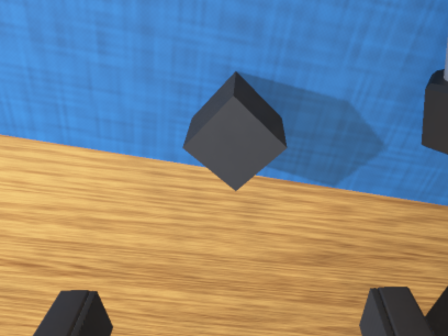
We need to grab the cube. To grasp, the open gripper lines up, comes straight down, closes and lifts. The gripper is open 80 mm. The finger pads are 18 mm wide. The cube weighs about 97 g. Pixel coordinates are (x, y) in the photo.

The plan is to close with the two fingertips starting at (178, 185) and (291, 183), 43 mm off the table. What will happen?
It slips out as the fingers close.
